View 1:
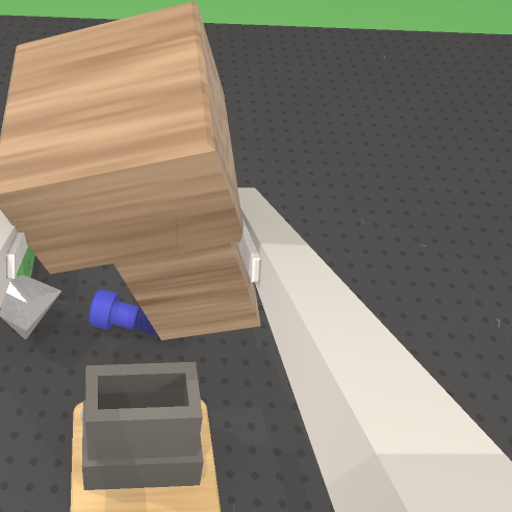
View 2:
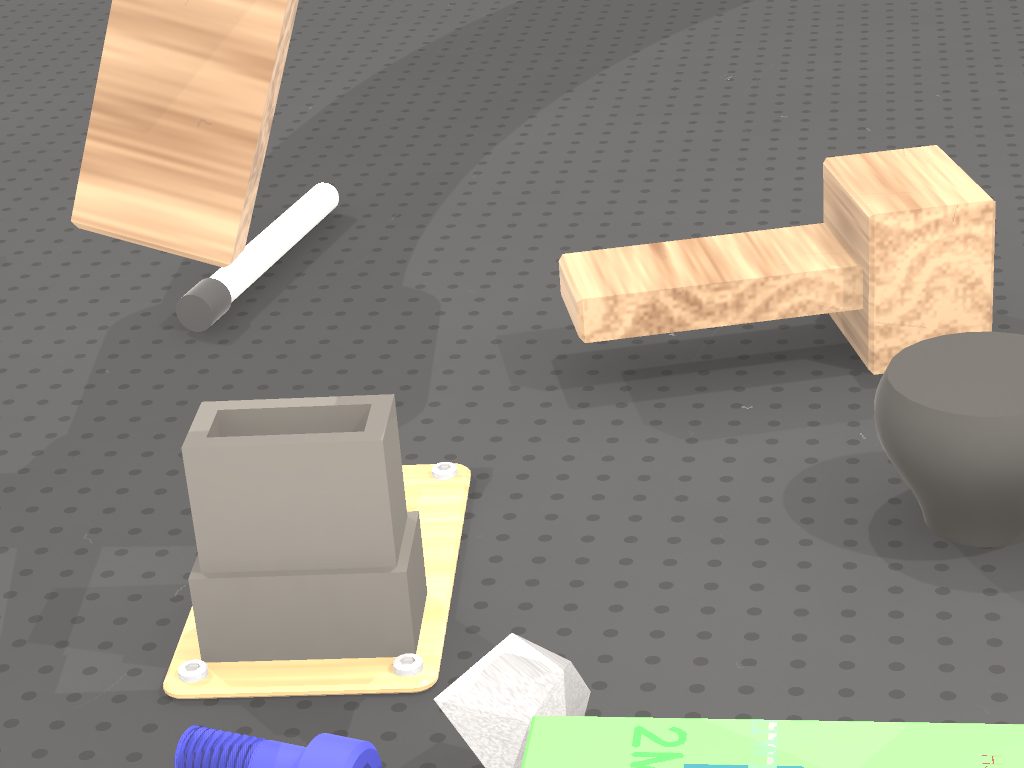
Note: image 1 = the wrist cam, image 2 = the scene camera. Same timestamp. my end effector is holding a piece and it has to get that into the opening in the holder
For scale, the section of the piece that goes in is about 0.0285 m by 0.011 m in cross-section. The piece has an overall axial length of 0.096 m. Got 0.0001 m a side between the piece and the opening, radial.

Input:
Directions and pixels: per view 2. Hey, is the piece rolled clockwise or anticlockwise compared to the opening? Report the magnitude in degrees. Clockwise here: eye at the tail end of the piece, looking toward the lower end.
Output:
clockwise, 3°
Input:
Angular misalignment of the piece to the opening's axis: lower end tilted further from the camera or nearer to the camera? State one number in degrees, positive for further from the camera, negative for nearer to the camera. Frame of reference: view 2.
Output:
-2
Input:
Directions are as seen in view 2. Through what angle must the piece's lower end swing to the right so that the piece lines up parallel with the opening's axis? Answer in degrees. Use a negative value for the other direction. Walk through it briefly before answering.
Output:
Lower end at [157, 241]
30 mm back along its center line: [191, 76]
If it were straight, that would be at [131, 76]
The difference has a component of 58.5 px to the right
At about 5.97 px/mm, that's 58.5 / 5.97 = 9.8 mm
Its tail end leans asin(9.8 / 30) = 19° that way, so its lower end points to the left
=> +19
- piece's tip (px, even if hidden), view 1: [209, 316]
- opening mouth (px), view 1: [142, 390]
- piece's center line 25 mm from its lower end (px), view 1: [189, 274]
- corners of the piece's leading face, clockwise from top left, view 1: [165, 309], [252, 296], [256, 324], [166, 337]
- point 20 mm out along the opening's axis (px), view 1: [143, 356]
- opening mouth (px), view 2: [289, 420]
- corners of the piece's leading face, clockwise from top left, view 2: [78, 228], [92, 216], [235, 255], [223, 267]
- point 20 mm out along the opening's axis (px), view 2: [276, 320]
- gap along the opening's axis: 36.5 mm
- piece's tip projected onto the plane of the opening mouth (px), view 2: [186, 428]
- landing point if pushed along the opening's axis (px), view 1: [200, 383]
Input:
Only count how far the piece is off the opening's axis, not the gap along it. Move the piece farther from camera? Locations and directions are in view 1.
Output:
No
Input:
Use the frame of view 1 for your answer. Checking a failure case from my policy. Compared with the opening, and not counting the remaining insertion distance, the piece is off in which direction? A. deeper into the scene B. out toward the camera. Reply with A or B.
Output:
A
